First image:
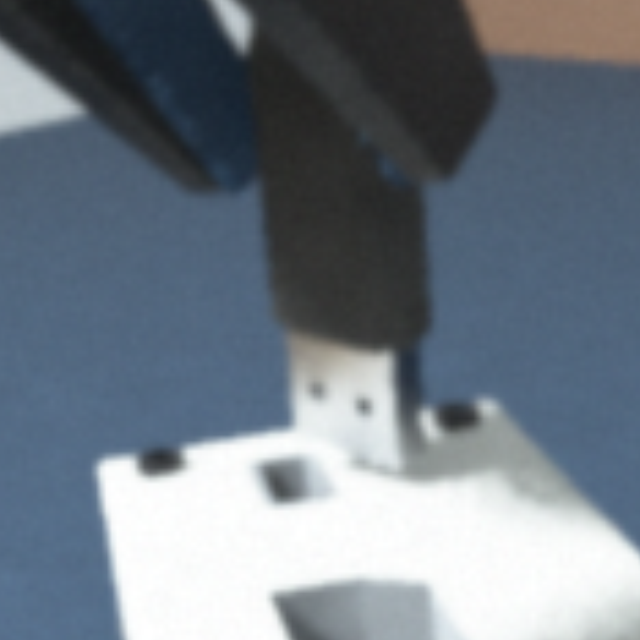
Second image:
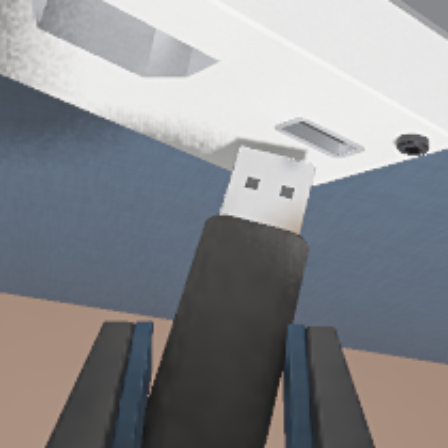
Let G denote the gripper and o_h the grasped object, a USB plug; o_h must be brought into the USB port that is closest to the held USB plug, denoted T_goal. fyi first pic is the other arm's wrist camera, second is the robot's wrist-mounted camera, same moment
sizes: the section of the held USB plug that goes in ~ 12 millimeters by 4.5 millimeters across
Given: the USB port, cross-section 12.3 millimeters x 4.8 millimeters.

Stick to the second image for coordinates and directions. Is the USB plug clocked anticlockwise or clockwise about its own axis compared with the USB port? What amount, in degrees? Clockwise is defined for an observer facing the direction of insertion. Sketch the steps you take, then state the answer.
Across its tip, its midline runs from (239, 152) to (315, 171)
Matched to the USB port, that would run from (249, 142) to (304, 180)
So it's rolled about 38° anticlockwise
Answer: 38 degrees anticlockwise
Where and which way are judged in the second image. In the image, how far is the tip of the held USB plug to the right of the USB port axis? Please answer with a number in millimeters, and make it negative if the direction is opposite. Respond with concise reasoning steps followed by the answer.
Tip at (277, 161), USB port at (320, 138)
Gap along the axis ≈ 3.2 mm
Pushed straight in, it lands at (279, 142)
Its miss has a component of 40.0 px to the left
Scale that way ≈ 6.44 px/mm
Offset = 40.0 / 6.44 = 6.2 mm
Answer: -6.2
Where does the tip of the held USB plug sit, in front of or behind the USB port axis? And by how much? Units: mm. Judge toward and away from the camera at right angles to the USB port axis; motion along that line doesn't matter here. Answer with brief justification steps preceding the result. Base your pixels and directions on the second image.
The second image: tip at (277, 161), USB port at (320, 138)
The first image: tip at (361, 444), USB port at (291, 479)
Let g be the gap along the axis, d the offset away from the second image's camera, and s the offset to the right in the second image
s ≈ -6.2 mm
In the second image it looks 4.1 mm out along the axis: 0.91 g + 0.4 d + 0.01 s = 4.1
In the first image it looks 6.7 mm across the axis (right is positive): 0.66 d - 0.75 s = 6.7
Solving: g = 3.2 mm, d = 3.1 mm
Answer: 3.1 mm behind
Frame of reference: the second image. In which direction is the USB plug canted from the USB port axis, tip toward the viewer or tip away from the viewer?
away
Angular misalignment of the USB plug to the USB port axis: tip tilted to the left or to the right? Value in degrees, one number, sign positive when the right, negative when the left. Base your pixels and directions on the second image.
7
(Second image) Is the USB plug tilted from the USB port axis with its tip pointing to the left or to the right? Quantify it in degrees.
7 degrees right
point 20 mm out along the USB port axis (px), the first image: (267, 269)
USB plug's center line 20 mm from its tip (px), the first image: (344, 241)
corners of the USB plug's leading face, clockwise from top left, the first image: (295, 437), (327, 417), (428, 451), (397, 472)
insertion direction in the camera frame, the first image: [0.06, 0.93, 0.35]
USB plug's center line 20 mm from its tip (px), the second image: (243, 287)
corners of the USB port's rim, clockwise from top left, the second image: (280, 128), (302, 120), (359, 148), (337, 155)
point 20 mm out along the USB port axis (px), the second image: (307, 271)
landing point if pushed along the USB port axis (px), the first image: (364, 477)
